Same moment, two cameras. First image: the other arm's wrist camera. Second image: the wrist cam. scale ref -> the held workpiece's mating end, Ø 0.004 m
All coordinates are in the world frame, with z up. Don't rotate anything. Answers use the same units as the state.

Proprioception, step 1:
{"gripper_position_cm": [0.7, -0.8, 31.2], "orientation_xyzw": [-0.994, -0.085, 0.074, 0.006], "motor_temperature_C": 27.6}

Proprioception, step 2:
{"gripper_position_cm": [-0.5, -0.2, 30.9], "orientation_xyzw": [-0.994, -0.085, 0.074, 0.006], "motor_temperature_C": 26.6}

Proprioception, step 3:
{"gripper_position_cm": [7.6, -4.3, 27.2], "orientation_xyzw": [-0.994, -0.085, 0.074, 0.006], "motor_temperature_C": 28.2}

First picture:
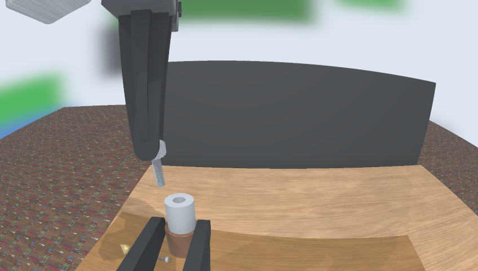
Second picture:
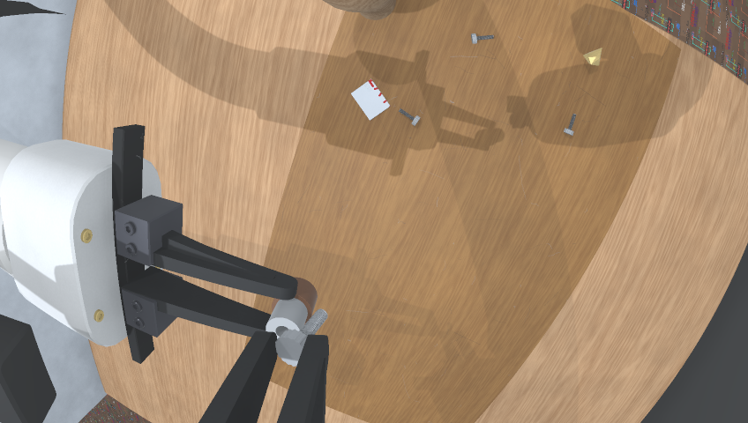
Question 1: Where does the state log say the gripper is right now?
[7.6, -4.3, 27.2]
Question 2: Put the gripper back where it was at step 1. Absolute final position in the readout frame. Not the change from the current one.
[0.7, -0.8, 31.2]
